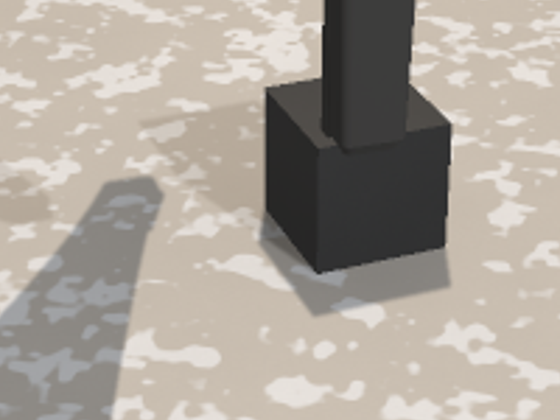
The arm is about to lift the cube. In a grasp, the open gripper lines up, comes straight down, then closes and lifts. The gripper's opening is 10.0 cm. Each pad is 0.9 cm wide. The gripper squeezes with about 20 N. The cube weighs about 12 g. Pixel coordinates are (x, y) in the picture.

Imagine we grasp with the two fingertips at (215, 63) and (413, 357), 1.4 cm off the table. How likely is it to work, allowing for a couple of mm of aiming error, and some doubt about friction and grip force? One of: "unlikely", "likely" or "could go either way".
could go either way
